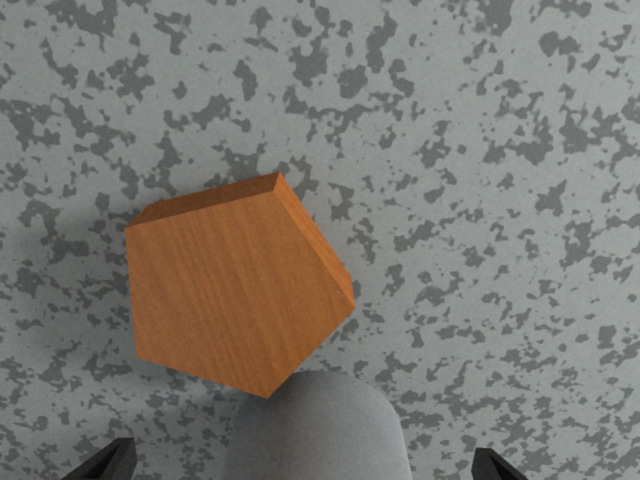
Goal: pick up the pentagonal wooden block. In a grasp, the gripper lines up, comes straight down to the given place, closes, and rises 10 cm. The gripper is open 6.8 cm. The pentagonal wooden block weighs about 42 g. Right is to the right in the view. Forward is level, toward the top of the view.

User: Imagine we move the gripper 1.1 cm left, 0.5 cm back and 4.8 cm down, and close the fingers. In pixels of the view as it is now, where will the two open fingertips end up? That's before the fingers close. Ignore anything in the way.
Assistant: (157, 337) and (386, 345)

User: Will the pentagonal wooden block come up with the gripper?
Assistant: No

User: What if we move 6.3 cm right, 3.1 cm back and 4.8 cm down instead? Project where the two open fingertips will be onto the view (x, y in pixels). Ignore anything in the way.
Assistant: (402, 407) and (615, 413)

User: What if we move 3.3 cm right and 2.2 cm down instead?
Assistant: (302, 380) and (581, 389)
